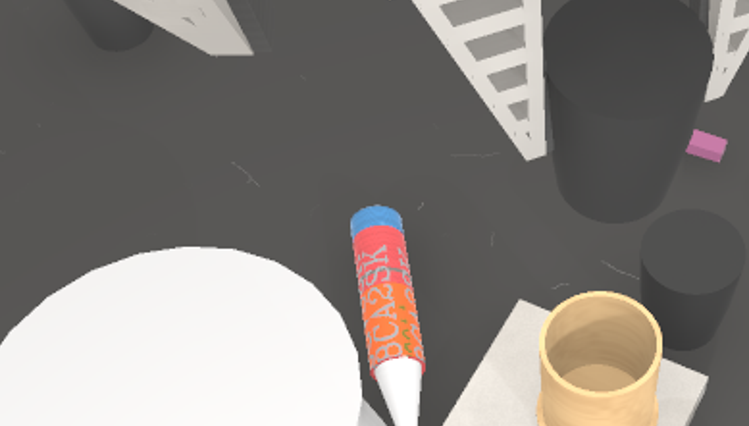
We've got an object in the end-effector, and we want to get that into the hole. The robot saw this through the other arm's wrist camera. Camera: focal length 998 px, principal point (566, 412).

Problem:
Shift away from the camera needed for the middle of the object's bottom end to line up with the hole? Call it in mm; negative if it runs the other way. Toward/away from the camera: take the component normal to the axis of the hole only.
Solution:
-5.7
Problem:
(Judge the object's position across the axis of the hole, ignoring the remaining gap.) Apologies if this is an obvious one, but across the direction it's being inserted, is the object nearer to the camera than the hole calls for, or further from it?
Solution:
further
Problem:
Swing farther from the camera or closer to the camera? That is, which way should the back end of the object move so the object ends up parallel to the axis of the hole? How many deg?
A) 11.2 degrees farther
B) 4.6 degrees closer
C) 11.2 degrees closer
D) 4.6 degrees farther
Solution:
D
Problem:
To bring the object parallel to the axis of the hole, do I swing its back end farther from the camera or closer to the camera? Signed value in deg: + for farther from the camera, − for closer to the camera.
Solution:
4.6
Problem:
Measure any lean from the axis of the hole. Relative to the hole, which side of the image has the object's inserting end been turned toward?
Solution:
Left
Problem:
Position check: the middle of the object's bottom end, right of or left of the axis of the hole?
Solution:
Right
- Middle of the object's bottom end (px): (613, 175)
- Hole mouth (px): (600, 342)
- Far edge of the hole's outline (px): (603, 296)
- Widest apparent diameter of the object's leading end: 114 px
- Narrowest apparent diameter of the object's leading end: 95 px
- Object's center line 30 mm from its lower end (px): (623, 85)
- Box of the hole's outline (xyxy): [544, 296, 656, 392]
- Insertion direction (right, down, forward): [0.01, 0.46, 0.89]
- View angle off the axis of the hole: 31.4 degrees
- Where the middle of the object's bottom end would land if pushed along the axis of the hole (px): (604, 325)
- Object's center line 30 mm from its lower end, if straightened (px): (618, 75)
